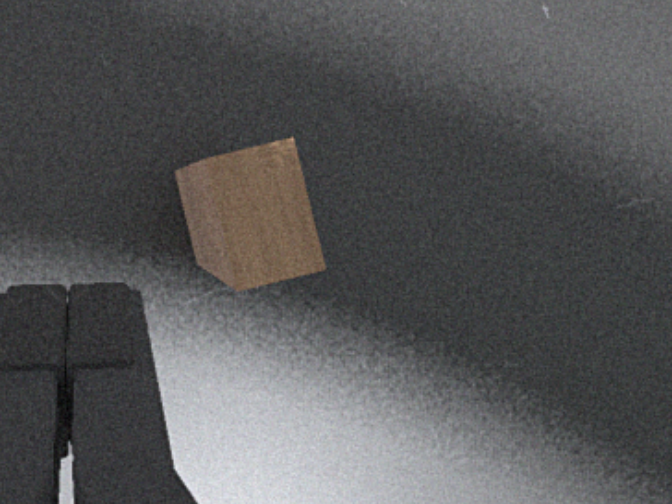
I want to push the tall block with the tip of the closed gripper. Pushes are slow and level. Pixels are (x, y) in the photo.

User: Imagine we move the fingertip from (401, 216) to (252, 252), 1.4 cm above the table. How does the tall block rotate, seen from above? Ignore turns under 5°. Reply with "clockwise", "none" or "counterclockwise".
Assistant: clockwise
